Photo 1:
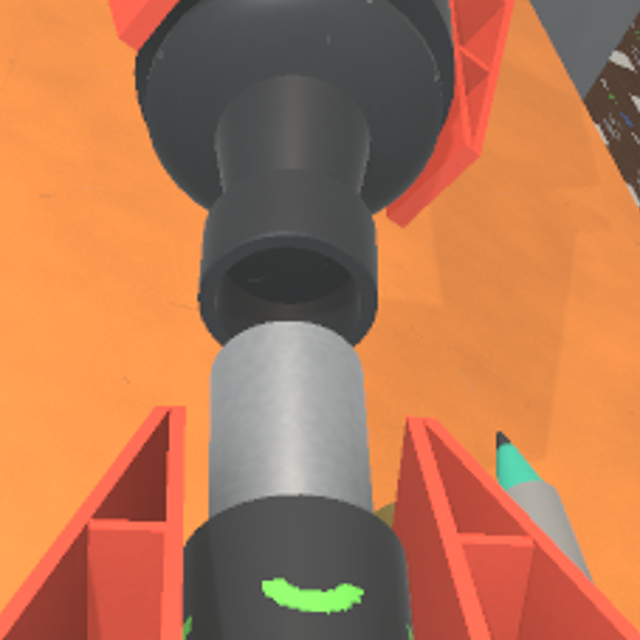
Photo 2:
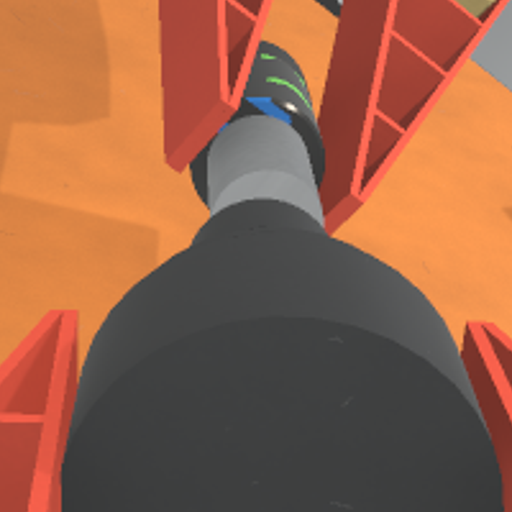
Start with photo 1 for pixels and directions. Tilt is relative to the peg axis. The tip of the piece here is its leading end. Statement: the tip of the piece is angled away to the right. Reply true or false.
false

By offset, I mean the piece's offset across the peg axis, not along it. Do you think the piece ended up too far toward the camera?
No
